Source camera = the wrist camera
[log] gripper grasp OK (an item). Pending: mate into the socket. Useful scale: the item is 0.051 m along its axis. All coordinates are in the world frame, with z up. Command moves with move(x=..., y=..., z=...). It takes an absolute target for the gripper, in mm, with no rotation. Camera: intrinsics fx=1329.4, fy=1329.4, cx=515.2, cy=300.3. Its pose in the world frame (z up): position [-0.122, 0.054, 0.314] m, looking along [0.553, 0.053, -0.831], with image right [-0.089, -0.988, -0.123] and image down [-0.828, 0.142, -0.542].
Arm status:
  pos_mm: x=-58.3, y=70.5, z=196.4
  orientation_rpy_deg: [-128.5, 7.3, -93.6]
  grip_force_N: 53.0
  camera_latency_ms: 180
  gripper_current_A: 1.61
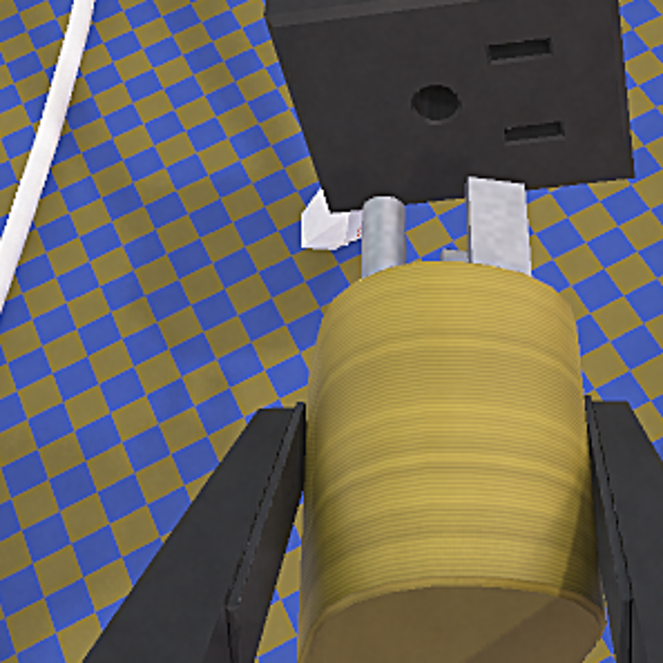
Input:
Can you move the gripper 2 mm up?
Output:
move(x=-58.3, y=70.5, z=198.4)
